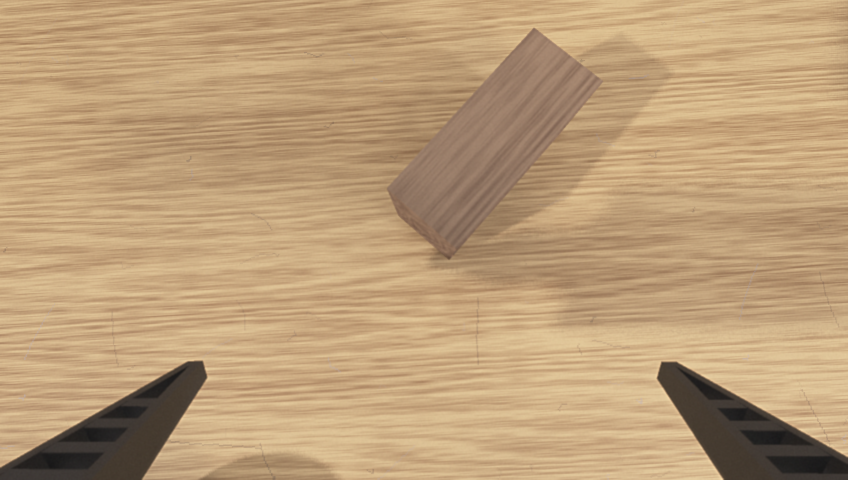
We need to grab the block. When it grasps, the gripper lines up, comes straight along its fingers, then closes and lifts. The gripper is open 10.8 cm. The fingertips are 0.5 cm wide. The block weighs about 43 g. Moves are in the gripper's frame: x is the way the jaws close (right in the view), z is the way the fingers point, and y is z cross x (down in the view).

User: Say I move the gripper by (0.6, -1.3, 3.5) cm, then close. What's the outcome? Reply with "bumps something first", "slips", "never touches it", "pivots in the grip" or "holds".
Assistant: slips

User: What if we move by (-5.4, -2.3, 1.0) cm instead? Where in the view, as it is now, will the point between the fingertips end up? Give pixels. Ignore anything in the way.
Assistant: (206, 264)

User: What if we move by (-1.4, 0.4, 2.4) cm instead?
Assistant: (384, 324)

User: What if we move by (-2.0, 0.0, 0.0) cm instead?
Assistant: (345, 369)

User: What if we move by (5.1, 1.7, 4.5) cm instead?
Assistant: (572, 320)

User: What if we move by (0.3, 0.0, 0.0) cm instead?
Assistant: (441, 369)

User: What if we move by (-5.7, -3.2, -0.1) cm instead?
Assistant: (150, 247)

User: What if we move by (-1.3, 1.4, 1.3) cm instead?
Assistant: (383, 377)
